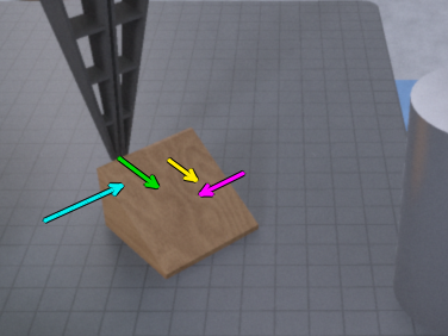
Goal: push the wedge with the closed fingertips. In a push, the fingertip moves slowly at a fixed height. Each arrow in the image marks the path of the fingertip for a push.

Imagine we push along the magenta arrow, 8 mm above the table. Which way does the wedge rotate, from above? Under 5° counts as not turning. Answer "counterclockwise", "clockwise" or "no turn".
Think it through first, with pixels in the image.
The push goes from (242, 173) to (201, 194).
In the image, it goes mostly left.
The center of mass is at (171, 200). Projected to the push's height, it's at (171, 208).
The push's line passes through the center of mass.
Pushing left, through the center of mass, slides it with almost no turn.
Answer: no turn
